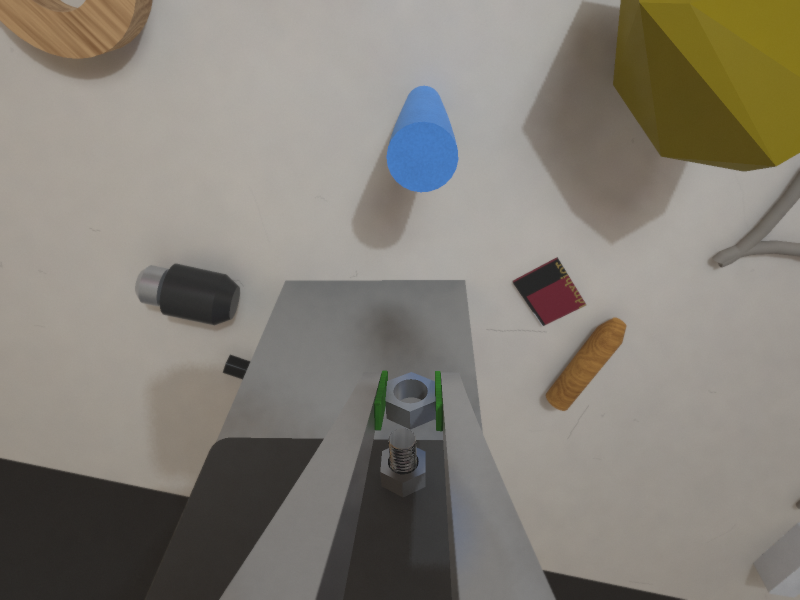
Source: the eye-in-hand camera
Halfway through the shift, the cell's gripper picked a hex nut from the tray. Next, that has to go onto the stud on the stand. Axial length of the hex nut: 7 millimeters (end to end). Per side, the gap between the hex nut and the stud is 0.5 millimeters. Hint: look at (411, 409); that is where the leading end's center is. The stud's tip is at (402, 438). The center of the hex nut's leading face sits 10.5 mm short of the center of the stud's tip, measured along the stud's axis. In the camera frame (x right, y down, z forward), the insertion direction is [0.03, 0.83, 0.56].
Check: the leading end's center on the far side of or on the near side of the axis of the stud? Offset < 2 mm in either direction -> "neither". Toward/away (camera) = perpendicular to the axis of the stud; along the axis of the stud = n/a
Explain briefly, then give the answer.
Leading end at (411, 409), stud at (402, 438)
Gap along the axis ≈ 10.5 mm
Pushed straight on, it lands at (411, 436)
Its miss has a component of 1.9 px to the far side
Scale that way ≈ 2.77 px/mm
Offset = 1.9 / 2.77 = 0.7 mm
Answer: neither
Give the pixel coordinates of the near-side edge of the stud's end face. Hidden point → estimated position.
(402, 449)
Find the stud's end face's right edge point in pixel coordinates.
(415, 437)
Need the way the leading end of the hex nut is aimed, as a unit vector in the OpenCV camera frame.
[0.03, 0.83, 0.56]
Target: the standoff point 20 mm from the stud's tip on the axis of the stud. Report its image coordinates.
(399, 385)
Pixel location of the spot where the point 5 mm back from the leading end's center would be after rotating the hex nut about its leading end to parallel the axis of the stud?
(410, 395)
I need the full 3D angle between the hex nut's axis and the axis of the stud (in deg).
0
